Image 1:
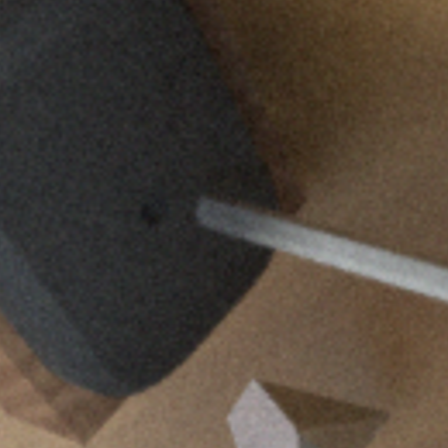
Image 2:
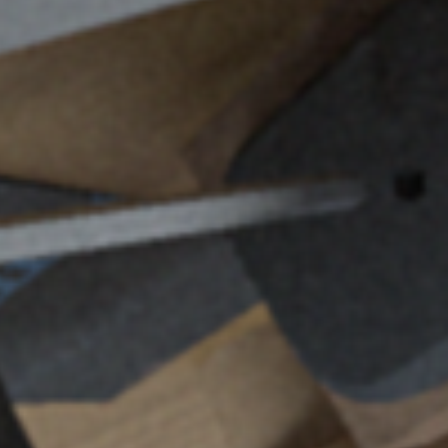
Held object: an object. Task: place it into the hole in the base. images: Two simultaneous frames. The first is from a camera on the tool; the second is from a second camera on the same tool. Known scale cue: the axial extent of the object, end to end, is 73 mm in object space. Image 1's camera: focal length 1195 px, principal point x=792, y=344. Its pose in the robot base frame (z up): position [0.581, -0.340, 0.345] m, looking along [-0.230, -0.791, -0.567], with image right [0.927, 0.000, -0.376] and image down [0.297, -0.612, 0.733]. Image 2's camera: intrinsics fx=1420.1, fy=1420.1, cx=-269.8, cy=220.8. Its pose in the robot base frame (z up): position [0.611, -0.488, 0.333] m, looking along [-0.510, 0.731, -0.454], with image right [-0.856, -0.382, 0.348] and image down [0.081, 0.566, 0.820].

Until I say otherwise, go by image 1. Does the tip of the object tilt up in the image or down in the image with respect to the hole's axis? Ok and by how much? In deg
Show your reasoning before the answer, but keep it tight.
Tip at x=207, y=209
20 mm back along its center line: x=387, y=263
If it were straight, that would be at x=390, y=270
The difference has a component of 5.4 px up in the image
At about 11.32 px/mm, that's 5.4 / 11.32 = 0.5 mm
Its rear end leans asin(0.5 / 20) = 1° that way, so its tip points down in the image
Answer: down, 1°
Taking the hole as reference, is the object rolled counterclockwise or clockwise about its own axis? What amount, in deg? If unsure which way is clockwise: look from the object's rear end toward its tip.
Hard to tell from this view: somewhere between 20° clockwise and 9° counterclockwise. I'd look again from closer, or from another side.
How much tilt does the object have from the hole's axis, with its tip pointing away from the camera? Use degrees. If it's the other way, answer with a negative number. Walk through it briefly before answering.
Tip at x=207, y=209
20 mm back along its center line: x=387, y=263
If it were straight, that would be at x=390, y=270
The difference has a component of 5.1 px towards the camera
At about 6.35 px/mm, that's 5.1 / 6.35 = 0.8 mm
Its rear end leans asin(0.8 / 20) = 2° that way, so its tip points away from the camera
Answer: 2
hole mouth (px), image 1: x=155, y=208
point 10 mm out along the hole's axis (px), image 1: x=242, y=237
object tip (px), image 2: x=351, y=188
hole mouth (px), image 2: x=409, y=184
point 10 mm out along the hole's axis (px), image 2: x=336, y=192
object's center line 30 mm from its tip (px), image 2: x=91, y=226
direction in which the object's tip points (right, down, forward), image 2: [0.87, -0.11, 0.48]
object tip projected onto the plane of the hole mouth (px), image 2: x=393, y=183
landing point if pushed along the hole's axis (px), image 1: x=156, y=192
